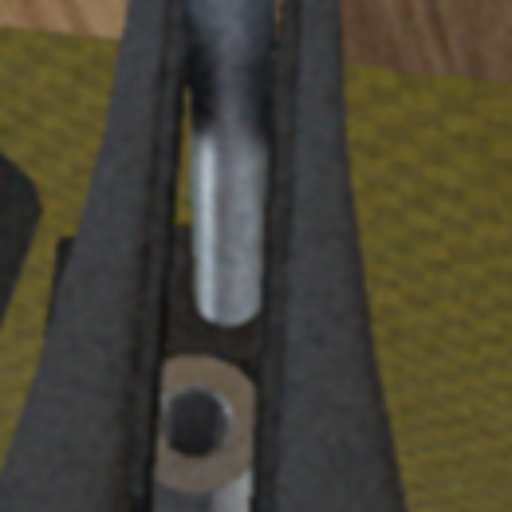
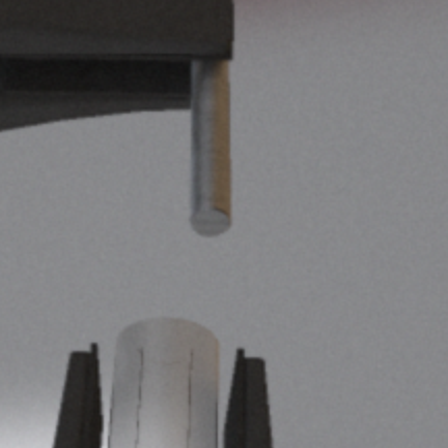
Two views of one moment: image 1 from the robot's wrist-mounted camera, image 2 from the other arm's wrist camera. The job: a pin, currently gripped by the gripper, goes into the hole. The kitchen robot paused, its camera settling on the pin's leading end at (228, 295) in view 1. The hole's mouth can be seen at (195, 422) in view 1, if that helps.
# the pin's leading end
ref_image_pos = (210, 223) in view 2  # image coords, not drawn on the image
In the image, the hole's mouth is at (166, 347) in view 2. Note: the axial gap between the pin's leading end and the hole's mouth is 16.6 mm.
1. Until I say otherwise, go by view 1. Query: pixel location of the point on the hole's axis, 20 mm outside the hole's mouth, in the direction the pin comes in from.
(207, 331)

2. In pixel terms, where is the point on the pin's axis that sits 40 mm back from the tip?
(230, 14)

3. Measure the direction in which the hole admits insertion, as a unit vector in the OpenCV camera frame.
[0.01, 0.49, 0.87]

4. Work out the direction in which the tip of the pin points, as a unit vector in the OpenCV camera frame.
[0.06, 0.49, 0.87]

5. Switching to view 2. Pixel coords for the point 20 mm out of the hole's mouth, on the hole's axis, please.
(173, 208)

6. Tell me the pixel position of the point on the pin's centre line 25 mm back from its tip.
(210, 82)

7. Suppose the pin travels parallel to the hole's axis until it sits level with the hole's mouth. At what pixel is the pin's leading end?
(207, 341)

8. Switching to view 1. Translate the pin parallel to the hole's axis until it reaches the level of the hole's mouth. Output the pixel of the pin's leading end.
(216, 372)

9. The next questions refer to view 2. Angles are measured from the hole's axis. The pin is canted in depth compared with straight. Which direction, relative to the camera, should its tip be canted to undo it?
Away from the camera

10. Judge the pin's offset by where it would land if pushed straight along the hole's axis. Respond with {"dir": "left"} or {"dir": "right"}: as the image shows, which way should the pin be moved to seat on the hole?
{"dir": "left"}

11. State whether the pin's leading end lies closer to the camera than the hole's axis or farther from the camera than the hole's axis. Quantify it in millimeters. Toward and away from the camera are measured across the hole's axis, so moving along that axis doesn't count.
closer, 1.3 mm

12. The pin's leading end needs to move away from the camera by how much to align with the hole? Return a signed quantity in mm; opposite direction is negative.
1.3
